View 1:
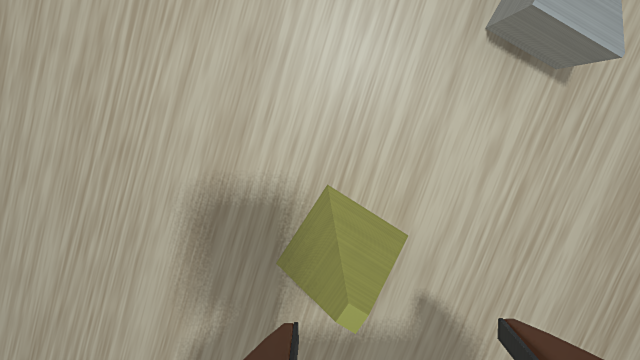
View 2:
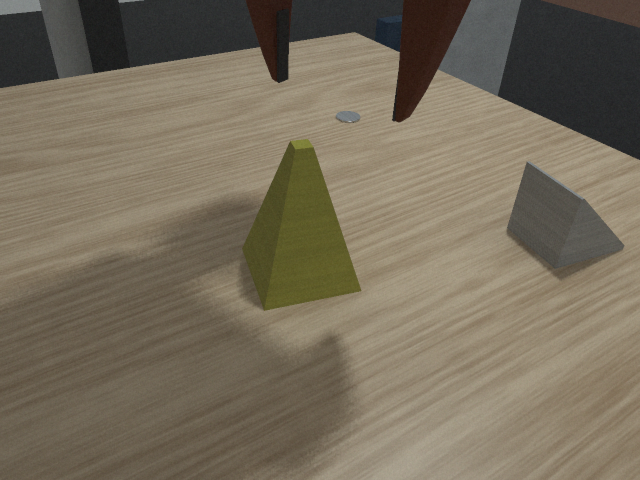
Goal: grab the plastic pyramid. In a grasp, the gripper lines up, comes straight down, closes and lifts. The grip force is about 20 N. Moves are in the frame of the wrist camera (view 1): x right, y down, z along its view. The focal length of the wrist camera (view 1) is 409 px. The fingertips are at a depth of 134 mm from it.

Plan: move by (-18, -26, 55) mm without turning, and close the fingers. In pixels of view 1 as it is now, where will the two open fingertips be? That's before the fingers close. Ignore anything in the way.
(265, 232) and (406, 229)

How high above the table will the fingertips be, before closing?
47 mm

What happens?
The fingers miss it, and close on air.

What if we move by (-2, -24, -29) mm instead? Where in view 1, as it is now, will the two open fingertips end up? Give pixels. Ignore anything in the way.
(284, 282) and (538, 276)

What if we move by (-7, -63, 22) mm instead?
(282, 144) and (452, 140)

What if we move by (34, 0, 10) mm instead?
(397, 321) and (581, 317)

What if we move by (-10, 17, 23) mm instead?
(274, 354) and (443, 350)
